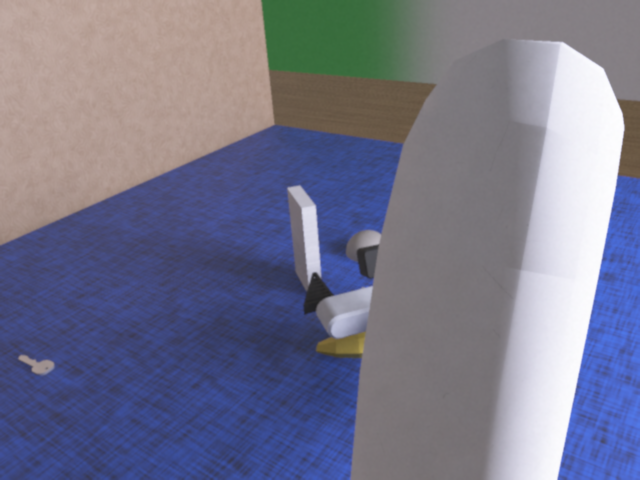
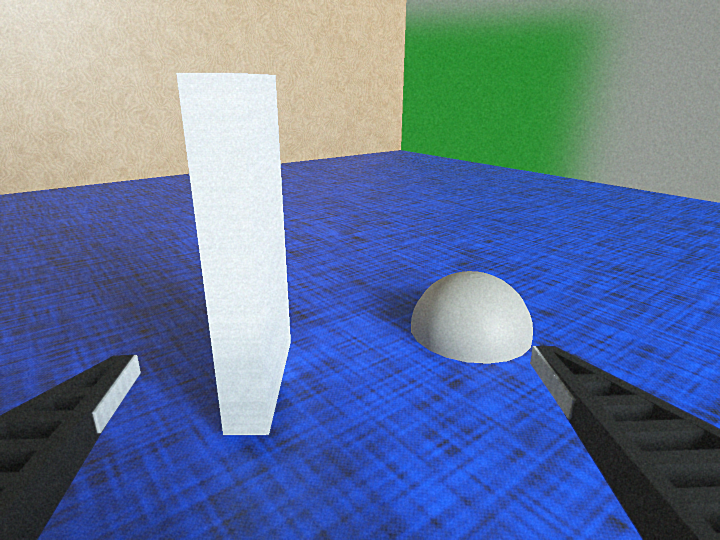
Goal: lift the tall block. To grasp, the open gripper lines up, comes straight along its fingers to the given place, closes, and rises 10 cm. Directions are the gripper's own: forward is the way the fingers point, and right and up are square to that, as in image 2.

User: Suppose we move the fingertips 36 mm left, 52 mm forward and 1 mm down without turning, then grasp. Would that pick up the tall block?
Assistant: Yes.
